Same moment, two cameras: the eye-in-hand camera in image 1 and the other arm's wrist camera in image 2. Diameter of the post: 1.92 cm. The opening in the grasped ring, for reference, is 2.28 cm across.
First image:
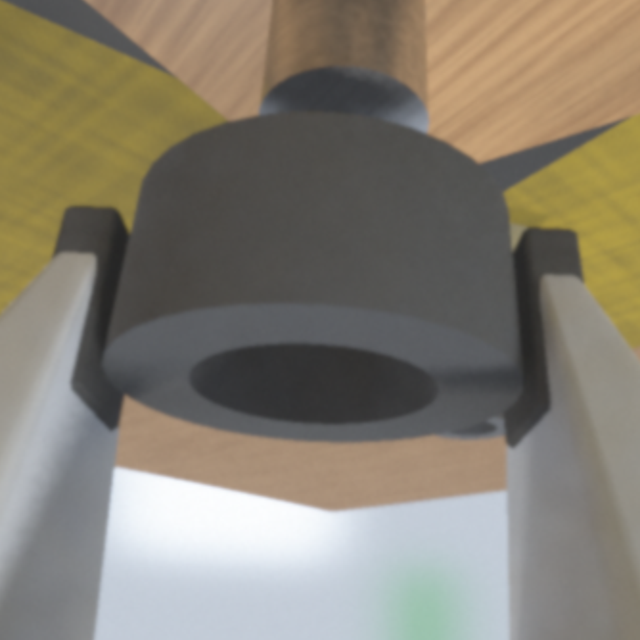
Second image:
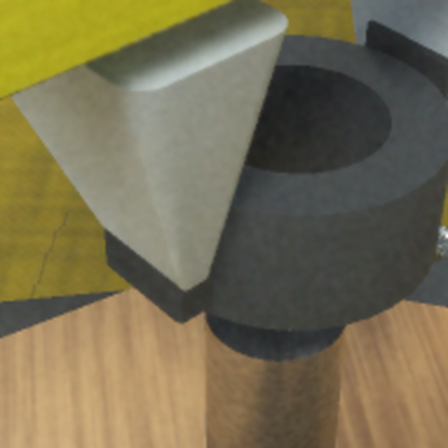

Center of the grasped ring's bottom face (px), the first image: (324, 225)
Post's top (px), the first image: (343, 124)
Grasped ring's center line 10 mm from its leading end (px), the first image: (318, 315)
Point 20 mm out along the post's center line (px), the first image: (335, 285)
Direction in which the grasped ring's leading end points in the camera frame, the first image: [0.04, -0.86, 0.51]
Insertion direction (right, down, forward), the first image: [0.03, -0.86, 0.51]
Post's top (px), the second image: (276, 309)
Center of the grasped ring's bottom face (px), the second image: (287, 228)
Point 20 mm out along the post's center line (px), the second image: (281, 191)
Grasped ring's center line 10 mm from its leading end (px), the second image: (291, 165)
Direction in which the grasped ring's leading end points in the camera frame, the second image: [-0.01, 0.77, 0.64]
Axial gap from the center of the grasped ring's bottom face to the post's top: 0.0133 m
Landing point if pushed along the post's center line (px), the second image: (284, 304)
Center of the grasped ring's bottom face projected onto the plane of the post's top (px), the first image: (330, 123)

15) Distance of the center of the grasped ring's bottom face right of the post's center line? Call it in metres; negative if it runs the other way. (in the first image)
-0.0015

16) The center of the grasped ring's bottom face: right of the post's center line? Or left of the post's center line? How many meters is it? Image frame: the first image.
0.0015 m left

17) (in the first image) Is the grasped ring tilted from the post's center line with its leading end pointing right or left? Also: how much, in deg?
0 degrees

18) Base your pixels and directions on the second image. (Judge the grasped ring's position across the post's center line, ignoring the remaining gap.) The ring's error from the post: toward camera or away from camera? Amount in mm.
Away from camera, 1.1 mm.

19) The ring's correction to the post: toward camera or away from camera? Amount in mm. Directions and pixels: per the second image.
Toward camera, 1.1 mm.
